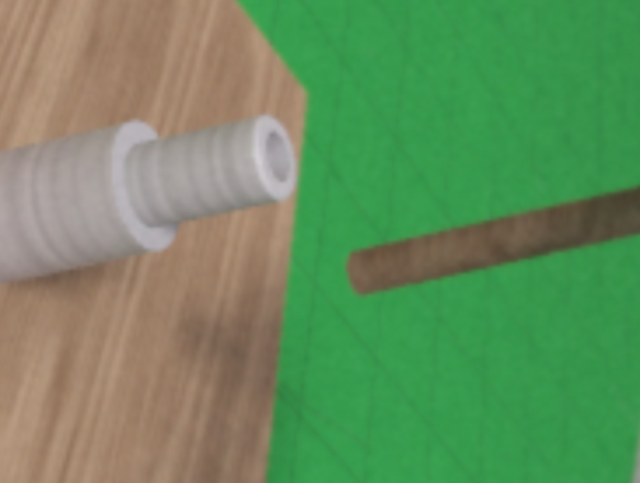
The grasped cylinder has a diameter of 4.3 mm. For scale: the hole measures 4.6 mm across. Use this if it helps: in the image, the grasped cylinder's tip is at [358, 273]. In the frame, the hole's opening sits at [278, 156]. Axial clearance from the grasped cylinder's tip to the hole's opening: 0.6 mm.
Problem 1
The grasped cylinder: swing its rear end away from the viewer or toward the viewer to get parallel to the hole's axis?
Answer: Away
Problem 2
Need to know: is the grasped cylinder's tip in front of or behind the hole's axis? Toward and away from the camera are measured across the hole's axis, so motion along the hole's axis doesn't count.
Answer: Behind
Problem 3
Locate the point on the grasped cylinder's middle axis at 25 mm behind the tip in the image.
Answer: [605, 217]
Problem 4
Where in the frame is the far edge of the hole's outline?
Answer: [288, 155]
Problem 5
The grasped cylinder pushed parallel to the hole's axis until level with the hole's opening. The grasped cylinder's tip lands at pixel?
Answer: [351, 274]
